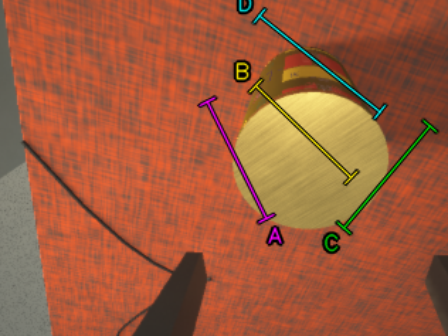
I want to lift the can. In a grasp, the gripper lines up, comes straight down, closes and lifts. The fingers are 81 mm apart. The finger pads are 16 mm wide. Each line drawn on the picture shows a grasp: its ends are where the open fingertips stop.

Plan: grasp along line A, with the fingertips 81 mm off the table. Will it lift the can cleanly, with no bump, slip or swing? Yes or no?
No
